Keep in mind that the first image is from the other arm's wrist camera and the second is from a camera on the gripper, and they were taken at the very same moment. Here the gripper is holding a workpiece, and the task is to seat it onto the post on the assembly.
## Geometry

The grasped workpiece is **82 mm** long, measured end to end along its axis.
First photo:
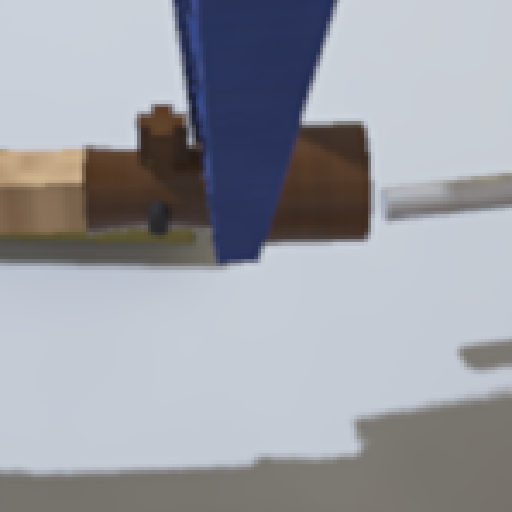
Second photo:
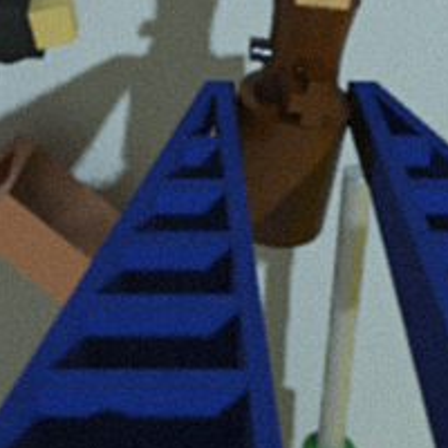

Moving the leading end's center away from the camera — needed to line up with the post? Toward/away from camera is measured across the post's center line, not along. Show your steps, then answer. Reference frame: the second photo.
The second photo: leading end at [270, 213], post at [358, 171]
The first photo: leading end at [365, 181], post at [383, 205]
Let g be the gap along the axis, d the offset away from the second photo's camera, and s the offset to the right in the second photo
s ≈ -12.6 mm
In the second photo it looks -7.6 mm out along the axis: 0.82 g + 0.58 d + 0.03 s = -7.6
In the first photo it looks -3.3 mm across the axis (down is positive): 0.6 d - 0.8 s = -3.3
Solving: g = 7.0 mm, d = -22.3 mm
Answer: yes
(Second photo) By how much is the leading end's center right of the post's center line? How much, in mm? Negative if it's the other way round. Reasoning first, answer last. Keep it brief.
Leading end at [270, 213], post at [358, 171]
Gap along the axis ≈ 6.8 mm
Pushed straight on, it lands at [268, 251]
Its miss has a component of 83.3 px left
Scale that way ≈ 6.62 px/mm
Offset = 83.3 / 6.62 = 12.6 mm
Answer: -12.6
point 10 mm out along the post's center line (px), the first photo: [314, 213]
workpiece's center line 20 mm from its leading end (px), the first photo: [208, 186]
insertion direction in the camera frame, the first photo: [0.99, -0.11, 0.10]
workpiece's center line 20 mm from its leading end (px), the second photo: [295, 94]
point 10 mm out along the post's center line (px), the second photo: [364, 119]
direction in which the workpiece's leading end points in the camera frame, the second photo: [-0.12, 0.90, 0.43]
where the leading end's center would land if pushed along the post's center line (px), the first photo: [418, 175]
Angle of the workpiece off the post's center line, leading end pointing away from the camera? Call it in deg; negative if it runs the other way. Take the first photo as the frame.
-5
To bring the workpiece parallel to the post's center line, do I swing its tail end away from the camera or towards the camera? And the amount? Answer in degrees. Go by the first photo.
5° towards
